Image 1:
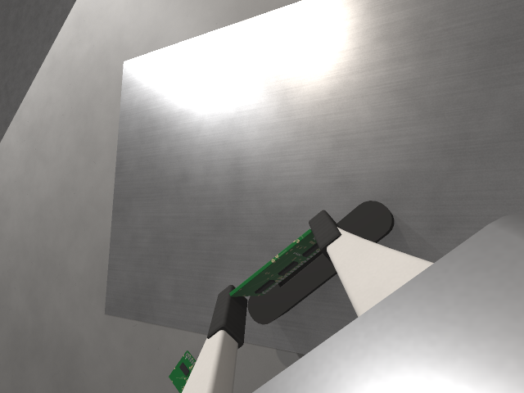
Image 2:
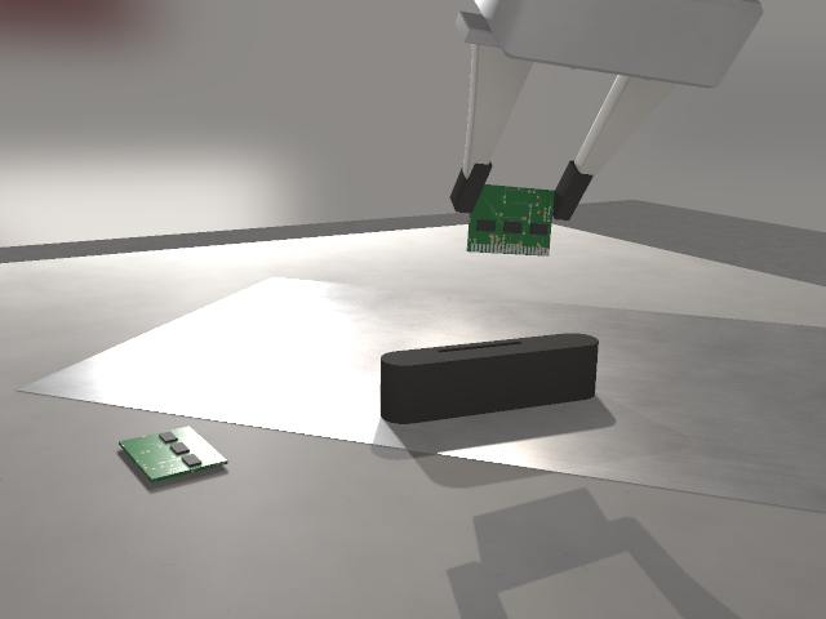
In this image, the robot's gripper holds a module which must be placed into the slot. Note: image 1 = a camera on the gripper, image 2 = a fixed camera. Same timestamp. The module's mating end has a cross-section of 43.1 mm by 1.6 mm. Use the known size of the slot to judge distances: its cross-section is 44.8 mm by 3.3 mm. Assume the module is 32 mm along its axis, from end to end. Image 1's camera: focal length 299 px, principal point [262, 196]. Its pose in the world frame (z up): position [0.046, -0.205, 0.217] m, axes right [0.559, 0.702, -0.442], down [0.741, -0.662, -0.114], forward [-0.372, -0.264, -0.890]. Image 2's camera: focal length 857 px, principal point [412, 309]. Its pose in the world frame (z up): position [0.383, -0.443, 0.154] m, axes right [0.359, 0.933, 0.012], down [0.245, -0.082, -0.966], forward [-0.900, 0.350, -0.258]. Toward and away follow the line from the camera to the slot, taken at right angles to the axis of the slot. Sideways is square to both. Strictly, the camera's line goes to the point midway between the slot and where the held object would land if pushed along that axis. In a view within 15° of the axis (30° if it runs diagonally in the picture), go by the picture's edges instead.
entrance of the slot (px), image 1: [303, 265]
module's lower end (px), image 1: [295, 268]
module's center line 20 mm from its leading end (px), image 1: [279, 265]
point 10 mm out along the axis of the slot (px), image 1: [298, 266]
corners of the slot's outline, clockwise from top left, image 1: [277, 283], [328, 241], [331, 245], [280, 287]
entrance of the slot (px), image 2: [481, 346]
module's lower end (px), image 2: [508, 253]
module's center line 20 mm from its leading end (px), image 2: [511, 211]
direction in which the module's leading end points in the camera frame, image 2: [-0.07, 0.99, 0.11]
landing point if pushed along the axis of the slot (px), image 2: [504, 347]
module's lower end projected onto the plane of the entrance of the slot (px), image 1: [320, 261]

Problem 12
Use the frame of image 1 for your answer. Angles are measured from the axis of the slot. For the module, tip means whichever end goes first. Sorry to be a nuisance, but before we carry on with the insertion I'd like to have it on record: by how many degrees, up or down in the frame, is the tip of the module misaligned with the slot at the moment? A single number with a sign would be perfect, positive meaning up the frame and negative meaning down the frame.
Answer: -8°

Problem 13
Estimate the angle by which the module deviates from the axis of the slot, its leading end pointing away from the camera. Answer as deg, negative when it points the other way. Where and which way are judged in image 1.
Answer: 3

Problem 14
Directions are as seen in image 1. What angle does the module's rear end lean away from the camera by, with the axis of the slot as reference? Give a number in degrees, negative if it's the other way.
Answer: -3

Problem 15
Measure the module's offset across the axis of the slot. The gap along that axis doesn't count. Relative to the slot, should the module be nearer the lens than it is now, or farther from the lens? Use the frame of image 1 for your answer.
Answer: Farther

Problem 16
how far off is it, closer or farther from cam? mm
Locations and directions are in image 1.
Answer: closer, 11 mm

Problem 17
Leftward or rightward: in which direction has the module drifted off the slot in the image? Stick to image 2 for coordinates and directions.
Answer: Rightward

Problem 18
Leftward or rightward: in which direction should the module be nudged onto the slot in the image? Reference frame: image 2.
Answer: Leftward

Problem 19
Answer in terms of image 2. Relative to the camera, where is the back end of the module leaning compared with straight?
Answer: Away from the camera
